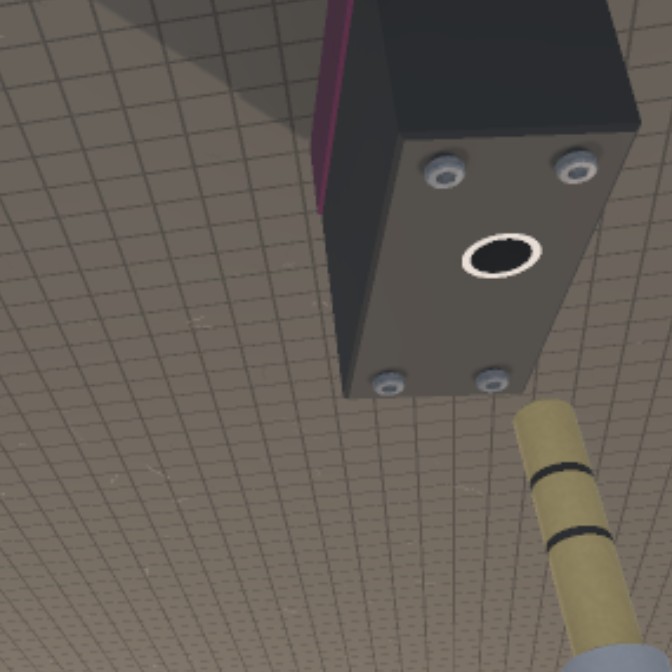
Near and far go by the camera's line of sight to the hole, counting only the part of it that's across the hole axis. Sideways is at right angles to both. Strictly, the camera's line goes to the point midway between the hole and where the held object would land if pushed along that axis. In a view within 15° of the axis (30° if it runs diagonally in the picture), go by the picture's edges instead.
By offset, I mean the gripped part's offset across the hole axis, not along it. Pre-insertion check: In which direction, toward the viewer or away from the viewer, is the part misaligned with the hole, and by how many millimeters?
Toward the viewer, 2.6 mm
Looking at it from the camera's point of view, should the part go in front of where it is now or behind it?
behind
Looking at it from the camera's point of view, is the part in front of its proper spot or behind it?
front
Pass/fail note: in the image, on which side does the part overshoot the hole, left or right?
Right
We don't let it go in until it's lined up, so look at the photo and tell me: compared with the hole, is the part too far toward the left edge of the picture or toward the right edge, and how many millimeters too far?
Toward the right edge, 0.9 mm
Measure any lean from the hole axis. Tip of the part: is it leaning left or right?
Left.
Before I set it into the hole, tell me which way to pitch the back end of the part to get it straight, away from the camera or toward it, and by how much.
Away from the camera by 9°
